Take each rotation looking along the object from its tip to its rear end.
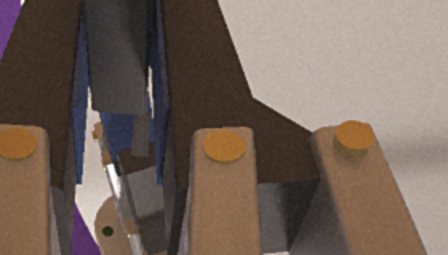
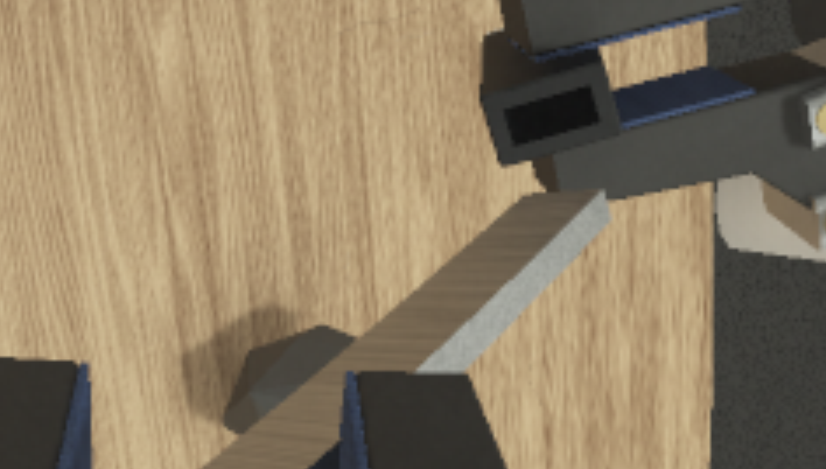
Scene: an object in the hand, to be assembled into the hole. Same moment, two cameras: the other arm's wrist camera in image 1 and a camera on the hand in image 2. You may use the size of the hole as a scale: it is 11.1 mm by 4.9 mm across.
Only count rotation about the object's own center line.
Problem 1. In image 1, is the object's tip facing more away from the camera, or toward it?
toward

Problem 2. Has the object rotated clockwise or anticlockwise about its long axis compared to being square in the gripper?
clockwise
